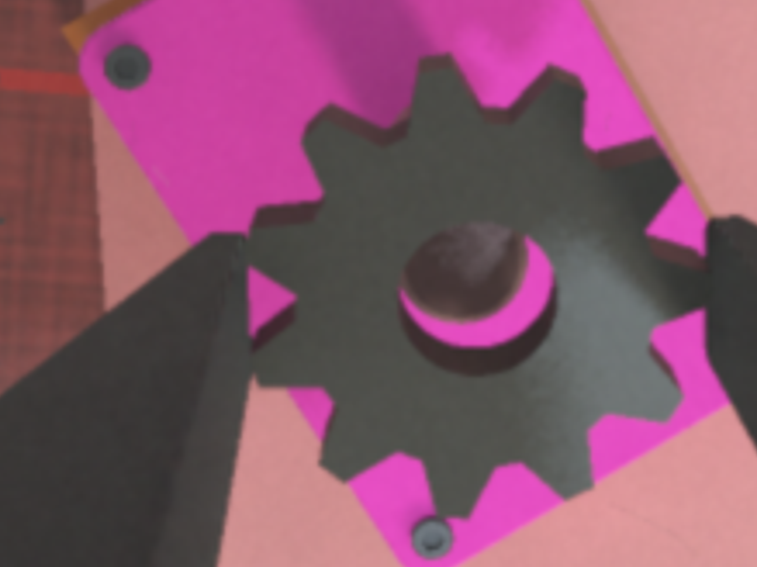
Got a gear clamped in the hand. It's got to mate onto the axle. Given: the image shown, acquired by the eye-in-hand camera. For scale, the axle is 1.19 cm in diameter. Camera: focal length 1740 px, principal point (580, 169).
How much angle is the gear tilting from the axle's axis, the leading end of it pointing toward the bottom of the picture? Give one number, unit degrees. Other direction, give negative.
-3
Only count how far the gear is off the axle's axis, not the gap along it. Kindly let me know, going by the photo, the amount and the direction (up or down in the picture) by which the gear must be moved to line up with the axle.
Down, 1 mm
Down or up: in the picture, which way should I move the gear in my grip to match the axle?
down
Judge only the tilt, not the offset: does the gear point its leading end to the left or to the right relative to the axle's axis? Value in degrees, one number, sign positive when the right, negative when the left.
2
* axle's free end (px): (462, 261)
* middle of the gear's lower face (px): (475, 273)
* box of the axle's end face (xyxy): [403, 204, 519, 317]
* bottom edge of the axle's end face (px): (462, 317)
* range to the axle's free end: 15.3 cm
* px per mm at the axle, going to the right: 11.4
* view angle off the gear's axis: 17 degrees
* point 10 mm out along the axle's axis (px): (468, 289)
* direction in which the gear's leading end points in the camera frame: [-0.08, -0.23, 0.97]
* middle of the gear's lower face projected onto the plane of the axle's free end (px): (470, 253)
